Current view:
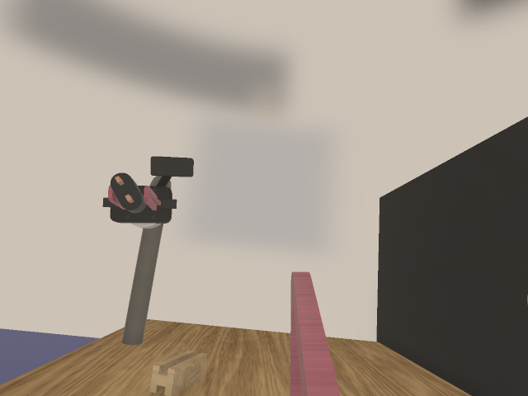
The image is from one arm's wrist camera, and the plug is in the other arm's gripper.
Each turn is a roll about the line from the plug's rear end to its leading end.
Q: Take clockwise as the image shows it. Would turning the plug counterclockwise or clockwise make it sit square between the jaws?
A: clockwise
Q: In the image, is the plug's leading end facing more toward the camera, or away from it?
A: toward
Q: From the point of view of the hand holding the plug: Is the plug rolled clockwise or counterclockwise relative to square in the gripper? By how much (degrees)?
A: clockwise, 30°
